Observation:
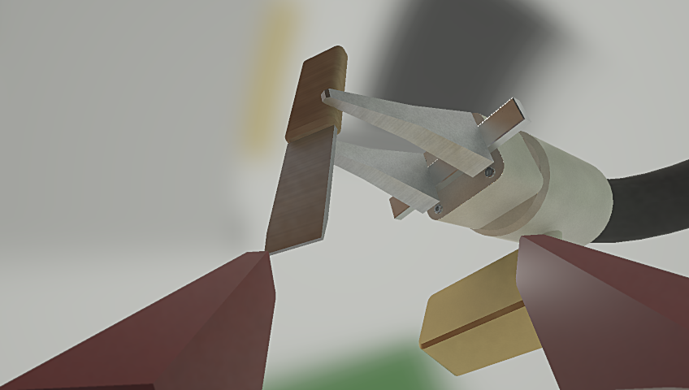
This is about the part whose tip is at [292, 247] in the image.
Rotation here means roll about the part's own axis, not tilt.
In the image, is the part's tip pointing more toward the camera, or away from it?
Toward
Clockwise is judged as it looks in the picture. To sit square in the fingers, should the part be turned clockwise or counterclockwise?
Counterclockwise
